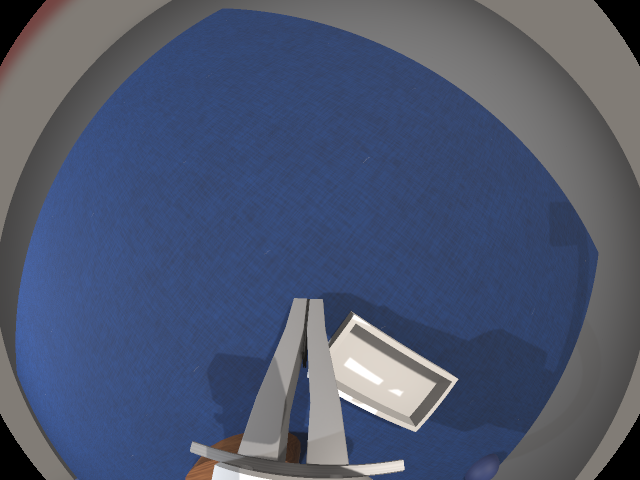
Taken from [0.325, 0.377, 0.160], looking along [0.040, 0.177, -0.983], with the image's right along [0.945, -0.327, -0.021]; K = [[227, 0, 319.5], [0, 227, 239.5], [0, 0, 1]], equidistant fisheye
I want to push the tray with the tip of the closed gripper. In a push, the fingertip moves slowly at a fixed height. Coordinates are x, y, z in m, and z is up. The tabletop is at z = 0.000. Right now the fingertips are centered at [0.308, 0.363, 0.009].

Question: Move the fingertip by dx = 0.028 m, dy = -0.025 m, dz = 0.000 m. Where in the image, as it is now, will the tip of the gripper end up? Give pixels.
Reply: [360, 329]

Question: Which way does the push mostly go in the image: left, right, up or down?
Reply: right

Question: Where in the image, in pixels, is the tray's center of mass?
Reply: [385, 376]

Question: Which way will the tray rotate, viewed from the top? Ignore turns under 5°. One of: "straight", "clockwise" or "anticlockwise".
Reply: clockwise

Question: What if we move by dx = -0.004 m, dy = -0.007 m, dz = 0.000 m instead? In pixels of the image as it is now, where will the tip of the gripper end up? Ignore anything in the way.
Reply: [306, 320]

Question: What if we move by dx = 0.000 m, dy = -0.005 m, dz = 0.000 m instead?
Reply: [311, 316]

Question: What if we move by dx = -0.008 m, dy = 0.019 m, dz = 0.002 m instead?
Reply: [287, 285]

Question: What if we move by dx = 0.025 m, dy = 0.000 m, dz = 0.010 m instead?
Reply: [346, 297]
